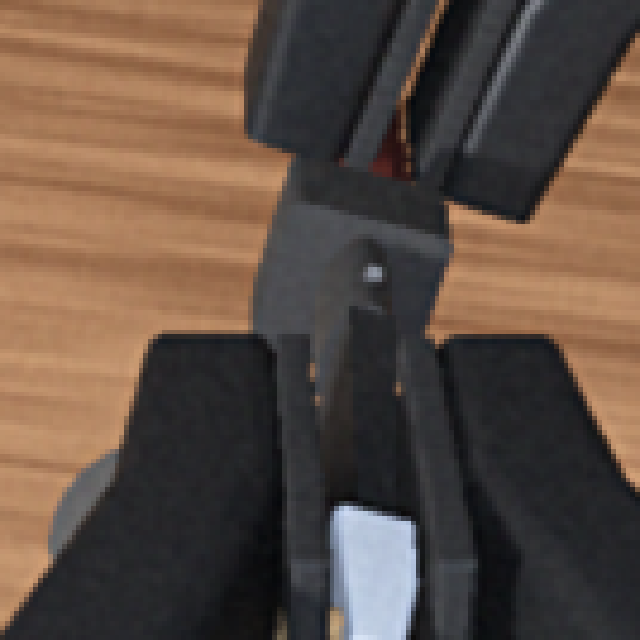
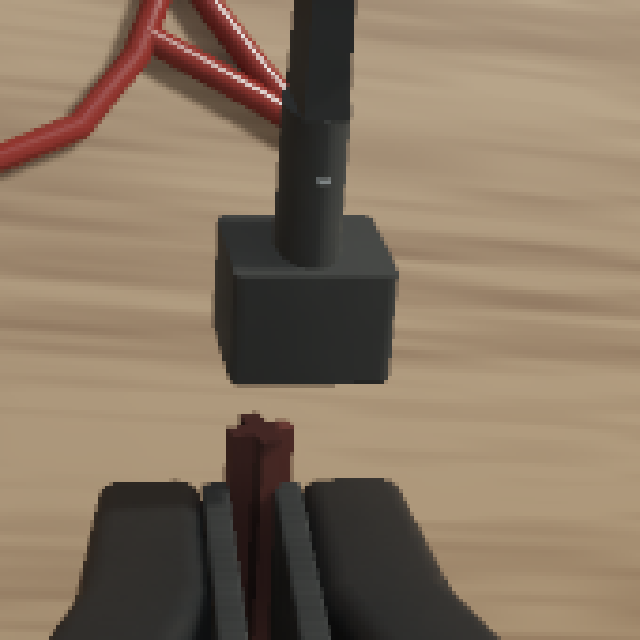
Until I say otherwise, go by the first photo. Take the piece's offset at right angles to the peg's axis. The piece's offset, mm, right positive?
-2.9 mm
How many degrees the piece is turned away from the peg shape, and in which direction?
14.0° clockwise
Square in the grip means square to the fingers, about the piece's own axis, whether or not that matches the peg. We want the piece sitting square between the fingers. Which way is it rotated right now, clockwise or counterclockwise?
Right now it's rotated clockwise, by 14.0°.
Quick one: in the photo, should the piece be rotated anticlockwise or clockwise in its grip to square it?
It should be rotated anticlockwise in its grip.
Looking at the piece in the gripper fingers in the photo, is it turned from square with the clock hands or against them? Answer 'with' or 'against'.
with
